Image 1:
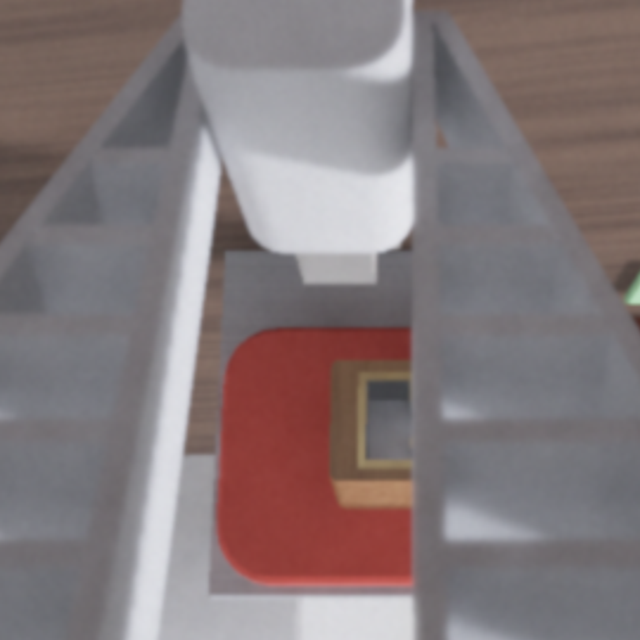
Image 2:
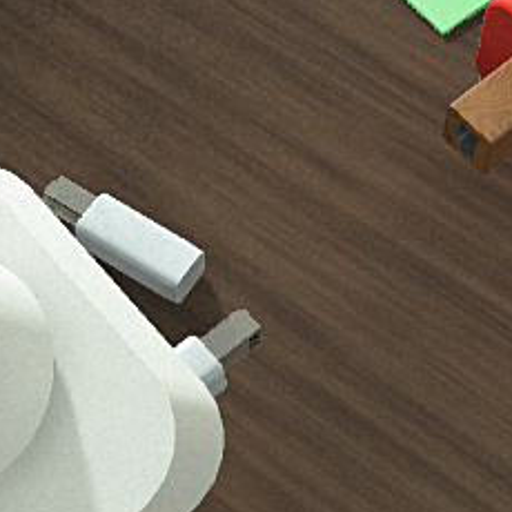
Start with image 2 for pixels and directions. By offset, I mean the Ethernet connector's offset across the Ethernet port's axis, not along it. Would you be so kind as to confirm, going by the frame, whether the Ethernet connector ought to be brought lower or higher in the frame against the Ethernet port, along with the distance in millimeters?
Higher, 4.2 mm

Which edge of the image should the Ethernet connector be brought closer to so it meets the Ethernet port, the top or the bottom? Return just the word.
top
